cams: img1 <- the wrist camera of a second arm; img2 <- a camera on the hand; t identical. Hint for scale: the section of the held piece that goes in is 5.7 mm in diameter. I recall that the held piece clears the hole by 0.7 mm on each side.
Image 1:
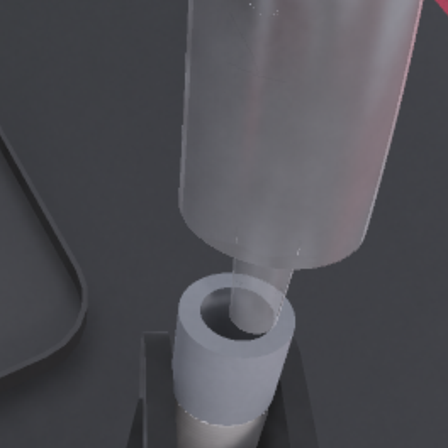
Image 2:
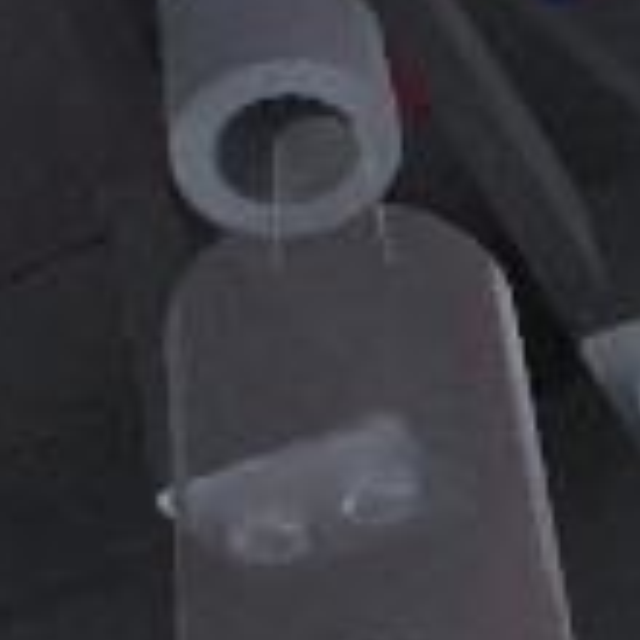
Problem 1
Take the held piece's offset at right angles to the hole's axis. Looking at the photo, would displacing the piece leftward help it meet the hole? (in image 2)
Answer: Yes
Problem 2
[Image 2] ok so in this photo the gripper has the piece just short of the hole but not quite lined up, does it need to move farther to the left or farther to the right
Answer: farther to the left
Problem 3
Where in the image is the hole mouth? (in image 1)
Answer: (237, 312)
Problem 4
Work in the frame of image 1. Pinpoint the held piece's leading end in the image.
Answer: (253, 316)
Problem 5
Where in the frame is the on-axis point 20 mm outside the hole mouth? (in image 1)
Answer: (271, 128)
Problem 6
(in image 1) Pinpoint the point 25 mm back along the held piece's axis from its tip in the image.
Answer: (295, 69)
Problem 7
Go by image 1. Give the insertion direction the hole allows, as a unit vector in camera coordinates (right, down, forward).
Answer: [0.00, 0.69, 0.72]
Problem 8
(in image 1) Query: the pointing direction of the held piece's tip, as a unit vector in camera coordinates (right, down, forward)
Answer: [0.02, 0.70, 0.72]
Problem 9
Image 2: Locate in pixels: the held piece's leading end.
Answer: (319, 151)
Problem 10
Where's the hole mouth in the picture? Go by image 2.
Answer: (286, 151)
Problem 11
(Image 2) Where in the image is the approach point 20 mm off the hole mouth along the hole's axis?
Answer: (327, 446)
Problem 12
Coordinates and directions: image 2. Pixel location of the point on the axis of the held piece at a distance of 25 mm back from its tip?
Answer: (363, 535)
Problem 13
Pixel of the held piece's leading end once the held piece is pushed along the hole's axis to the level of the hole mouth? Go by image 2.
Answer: (318, 148)
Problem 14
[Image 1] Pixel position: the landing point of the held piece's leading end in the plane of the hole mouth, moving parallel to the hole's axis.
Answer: (253, 317)
